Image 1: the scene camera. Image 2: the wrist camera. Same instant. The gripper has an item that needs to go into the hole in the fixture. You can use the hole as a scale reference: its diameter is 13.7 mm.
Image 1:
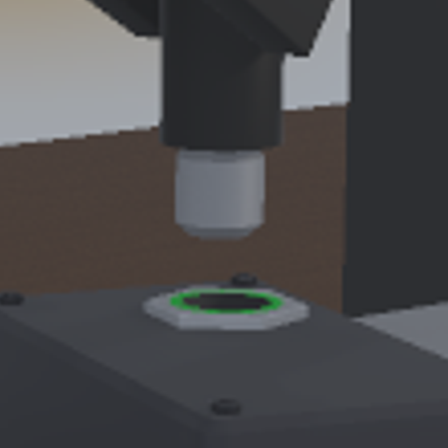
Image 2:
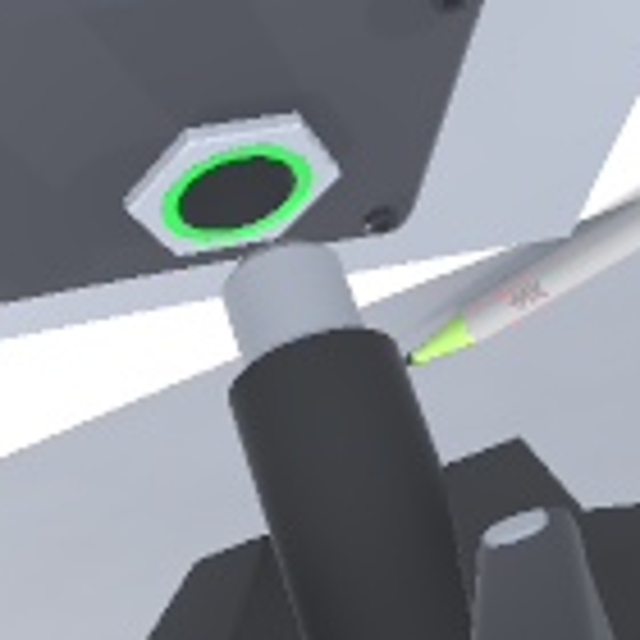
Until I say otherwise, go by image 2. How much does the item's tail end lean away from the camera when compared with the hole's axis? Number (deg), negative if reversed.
0
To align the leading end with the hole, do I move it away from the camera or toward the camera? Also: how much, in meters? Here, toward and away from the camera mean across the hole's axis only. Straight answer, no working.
0.000 m
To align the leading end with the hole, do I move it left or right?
Left
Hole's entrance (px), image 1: (226, 301)
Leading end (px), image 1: (218, 233)
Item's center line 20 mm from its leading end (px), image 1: (221, 102)
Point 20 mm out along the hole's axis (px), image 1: (228, 171)
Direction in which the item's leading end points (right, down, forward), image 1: [0.01, 0.98, 0.21]
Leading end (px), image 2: (276, 265)
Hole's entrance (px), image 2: (236, 194)
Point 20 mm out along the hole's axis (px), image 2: (287, 346)
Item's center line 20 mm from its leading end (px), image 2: (331, 427)
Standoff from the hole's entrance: 0.010 m
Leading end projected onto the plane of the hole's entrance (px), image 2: (250, 188)
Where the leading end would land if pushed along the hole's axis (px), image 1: (217, 300)
